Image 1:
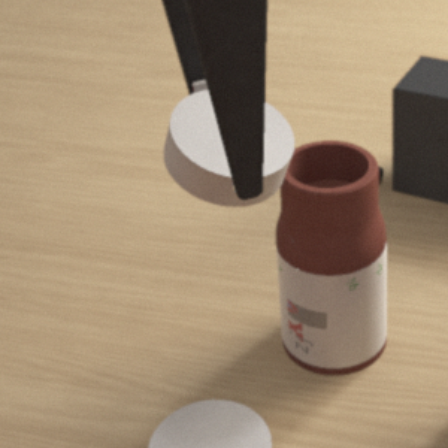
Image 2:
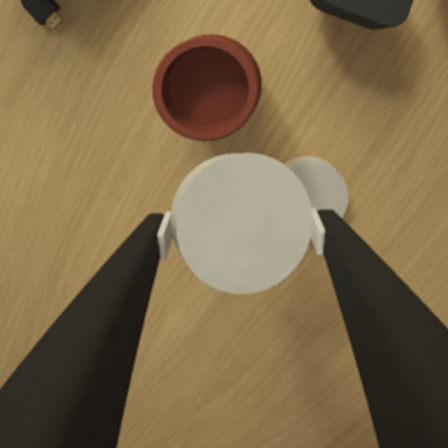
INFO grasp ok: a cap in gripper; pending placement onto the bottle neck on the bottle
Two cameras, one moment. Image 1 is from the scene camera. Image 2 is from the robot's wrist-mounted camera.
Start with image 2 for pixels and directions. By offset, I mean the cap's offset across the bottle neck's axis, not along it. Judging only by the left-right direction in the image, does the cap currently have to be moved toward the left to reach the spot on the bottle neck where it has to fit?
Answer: Yes
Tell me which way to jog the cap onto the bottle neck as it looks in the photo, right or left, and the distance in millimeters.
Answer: Left, 10 millimeters
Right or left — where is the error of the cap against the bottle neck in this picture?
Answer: Right
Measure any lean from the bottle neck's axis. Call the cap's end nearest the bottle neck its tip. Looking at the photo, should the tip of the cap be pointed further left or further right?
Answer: It should be pointed further right.
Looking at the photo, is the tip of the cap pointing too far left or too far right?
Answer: It's pointing too far left.
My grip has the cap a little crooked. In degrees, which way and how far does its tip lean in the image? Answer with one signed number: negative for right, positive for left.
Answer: 16°
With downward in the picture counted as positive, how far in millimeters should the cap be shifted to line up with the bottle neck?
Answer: -40 mm
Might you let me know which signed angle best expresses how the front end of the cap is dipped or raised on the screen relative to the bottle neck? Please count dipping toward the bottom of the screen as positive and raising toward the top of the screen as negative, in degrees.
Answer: +13°
